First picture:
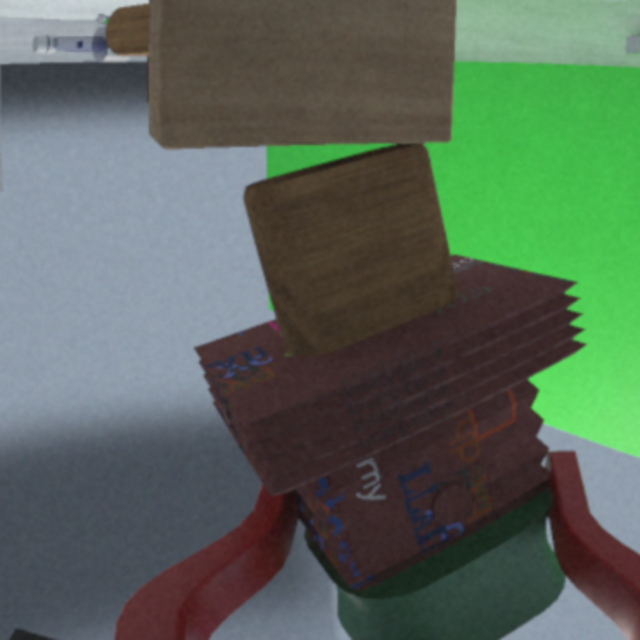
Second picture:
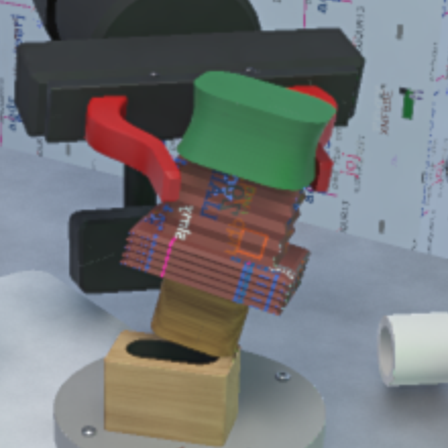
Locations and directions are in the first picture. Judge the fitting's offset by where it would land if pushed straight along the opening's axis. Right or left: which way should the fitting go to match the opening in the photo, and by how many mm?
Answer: Left, 6.5 mm

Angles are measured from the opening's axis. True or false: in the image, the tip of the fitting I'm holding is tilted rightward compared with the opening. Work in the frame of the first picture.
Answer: False
